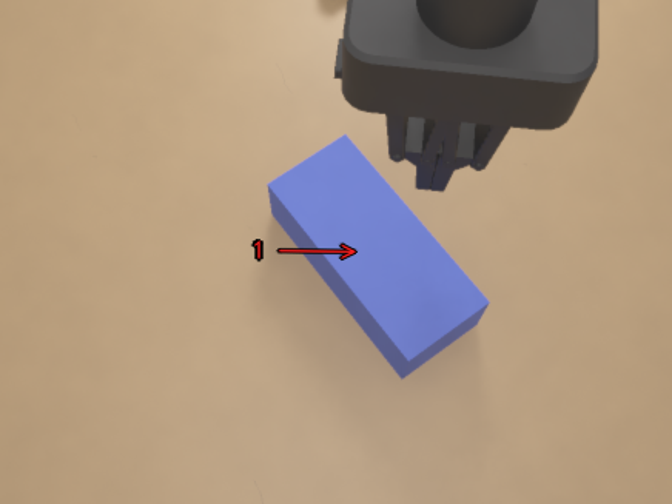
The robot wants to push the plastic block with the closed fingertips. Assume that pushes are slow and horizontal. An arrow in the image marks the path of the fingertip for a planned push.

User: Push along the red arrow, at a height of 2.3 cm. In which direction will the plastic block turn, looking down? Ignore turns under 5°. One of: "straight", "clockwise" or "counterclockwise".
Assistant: clockwise
